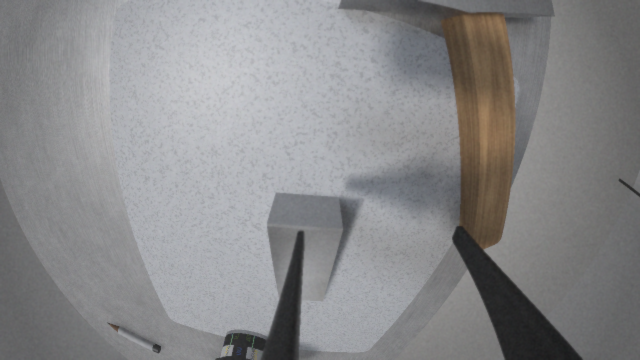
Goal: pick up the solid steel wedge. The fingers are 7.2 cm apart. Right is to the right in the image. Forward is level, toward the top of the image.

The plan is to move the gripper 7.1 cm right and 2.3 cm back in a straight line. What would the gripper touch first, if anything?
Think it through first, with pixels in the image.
Path of the gripper's tip: (385, 236) to (487, 257)
Height above the table: 5.2 cm to 5.2 cm
Nothing is in the way.
Answer: Nothing
